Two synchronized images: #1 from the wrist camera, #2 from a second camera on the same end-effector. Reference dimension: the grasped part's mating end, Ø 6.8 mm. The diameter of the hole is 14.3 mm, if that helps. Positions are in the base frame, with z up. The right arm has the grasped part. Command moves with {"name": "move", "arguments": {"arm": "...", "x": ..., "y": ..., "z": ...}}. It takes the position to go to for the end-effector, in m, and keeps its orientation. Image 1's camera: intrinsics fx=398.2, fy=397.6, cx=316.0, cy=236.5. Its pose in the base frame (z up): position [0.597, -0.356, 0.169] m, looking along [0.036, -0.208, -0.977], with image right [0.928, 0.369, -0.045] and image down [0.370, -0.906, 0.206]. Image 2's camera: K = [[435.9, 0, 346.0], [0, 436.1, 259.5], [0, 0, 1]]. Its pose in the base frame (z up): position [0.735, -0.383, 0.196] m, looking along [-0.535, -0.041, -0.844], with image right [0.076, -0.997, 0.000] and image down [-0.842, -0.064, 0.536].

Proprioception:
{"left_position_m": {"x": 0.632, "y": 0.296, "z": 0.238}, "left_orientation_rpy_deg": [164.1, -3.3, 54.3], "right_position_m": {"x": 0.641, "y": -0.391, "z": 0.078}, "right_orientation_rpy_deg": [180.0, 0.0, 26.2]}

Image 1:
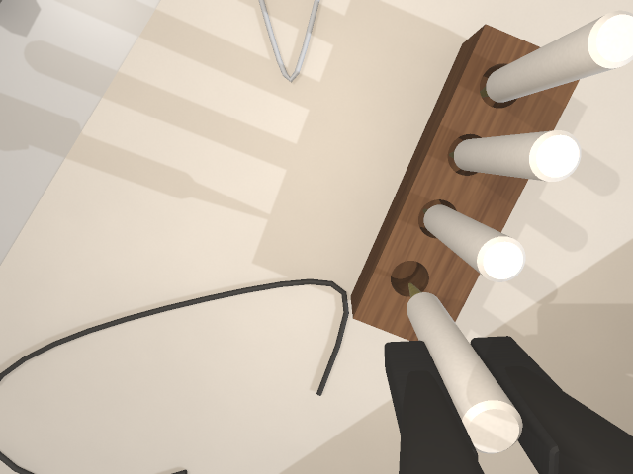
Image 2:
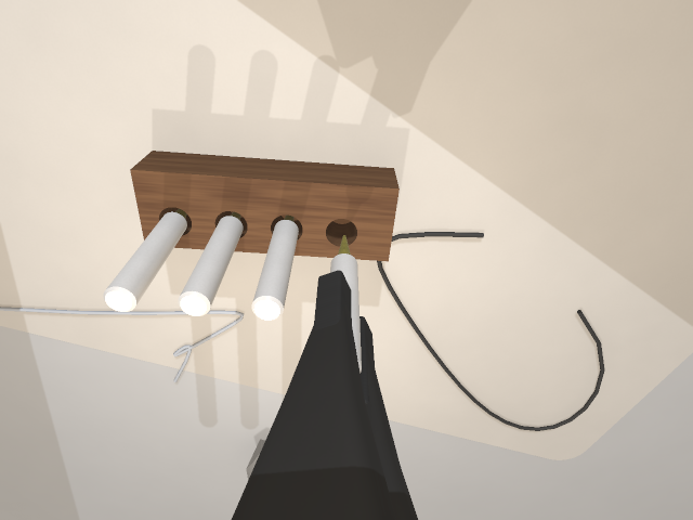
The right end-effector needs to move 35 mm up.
{"name": "move", "arguments": {"arm": "right", "x": 0.641, "y": -0.391, "z": 0.113}}
